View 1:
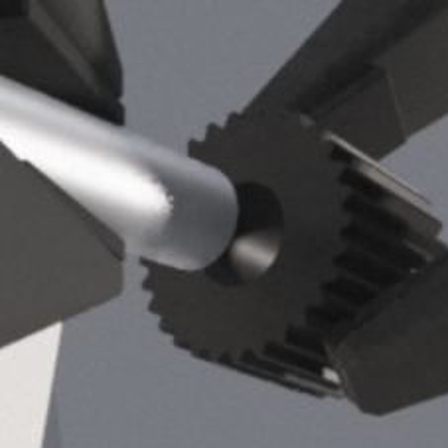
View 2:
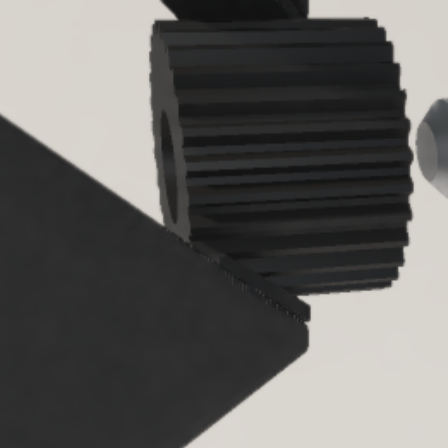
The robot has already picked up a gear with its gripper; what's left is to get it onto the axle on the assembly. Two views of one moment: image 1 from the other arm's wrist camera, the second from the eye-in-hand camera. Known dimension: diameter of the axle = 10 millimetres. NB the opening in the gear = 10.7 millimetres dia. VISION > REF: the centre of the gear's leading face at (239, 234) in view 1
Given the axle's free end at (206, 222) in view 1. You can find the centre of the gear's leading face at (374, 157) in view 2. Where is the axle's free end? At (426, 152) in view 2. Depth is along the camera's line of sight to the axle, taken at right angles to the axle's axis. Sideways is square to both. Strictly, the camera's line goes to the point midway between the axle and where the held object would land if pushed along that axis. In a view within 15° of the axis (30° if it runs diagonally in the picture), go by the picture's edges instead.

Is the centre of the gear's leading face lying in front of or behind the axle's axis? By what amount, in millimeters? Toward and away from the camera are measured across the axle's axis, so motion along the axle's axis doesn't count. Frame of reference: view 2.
In front, 0.1 mm
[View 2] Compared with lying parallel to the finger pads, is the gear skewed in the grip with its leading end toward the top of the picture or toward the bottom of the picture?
Up
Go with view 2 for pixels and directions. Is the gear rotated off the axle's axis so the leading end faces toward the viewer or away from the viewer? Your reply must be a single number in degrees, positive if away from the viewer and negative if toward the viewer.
-2.8
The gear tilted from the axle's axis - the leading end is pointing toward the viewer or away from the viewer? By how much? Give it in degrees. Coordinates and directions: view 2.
Toward, 2.8°
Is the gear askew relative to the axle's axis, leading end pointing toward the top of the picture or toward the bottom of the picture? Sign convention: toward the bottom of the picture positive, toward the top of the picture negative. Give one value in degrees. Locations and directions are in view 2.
+4.6
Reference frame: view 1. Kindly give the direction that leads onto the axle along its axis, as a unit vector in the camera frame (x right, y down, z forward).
[-0.54, 0.00, -0.84]
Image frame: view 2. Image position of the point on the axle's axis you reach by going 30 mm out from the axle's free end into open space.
(131, 192)
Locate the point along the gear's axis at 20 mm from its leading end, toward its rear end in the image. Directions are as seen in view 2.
(172, 167)
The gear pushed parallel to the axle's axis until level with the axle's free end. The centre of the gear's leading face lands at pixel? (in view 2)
(426, 150)
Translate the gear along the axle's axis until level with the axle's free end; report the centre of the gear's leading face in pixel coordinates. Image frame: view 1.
(207, 222)
